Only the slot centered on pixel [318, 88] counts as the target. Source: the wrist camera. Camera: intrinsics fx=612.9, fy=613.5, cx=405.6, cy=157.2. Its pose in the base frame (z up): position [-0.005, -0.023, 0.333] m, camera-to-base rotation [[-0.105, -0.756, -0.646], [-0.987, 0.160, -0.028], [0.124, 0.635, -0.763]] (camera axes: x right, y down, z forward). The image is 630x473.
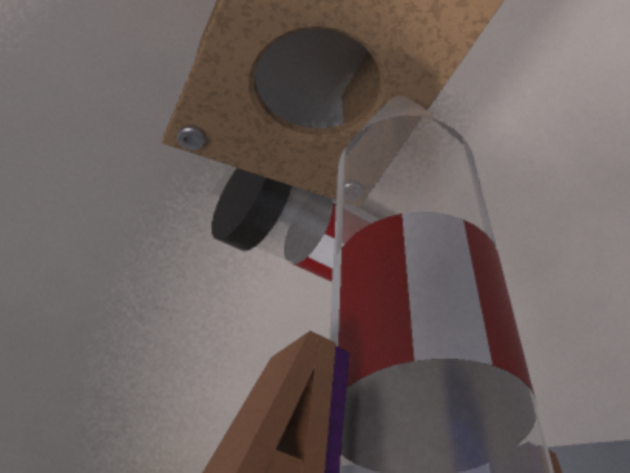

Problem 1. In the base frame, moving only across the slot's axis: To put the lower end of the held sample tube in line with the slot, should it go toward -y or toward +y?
+y

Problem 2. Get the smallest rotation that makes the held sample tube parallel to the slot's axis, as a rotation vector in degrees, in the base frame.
[3, -4, 0]

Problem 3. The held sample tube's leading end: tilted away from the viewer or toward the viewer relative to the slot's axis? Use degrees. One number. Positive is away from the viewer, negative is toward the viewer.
4

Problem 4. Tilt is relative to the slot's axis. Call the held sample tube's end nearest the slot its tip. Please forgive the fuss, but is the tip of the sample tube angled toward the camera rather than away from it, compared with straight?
No

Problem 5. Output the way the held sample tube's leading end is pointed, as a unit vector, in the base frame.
[-0.07, -0.06, -1.00]

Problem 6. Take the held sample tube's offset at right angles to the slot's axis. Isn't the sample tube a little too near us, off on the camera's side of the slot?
No

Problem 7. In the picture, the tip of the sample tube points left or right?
right

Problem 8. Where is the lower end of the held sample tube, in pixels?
(400, 108)

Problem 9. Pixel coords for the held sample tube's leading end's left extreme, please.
(385, 109)

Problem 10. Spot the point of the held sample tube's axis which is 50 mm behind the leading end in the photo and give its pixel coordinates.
(416, 269)

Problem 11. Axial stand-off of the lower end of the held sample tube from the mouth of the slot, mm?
3.6 mm

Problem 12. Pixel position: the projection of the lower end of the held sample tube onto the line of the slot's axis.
(318, 97)

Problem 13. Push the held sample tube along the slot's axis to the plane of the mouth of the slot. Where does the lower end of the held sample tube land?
(398, 99)

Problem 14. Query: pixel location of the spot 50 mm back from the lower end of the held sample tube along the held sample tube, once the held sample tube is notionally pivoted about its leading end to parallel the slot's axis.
(435, 280)

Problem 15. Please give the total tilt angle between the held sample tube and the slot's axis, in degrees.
5 deg
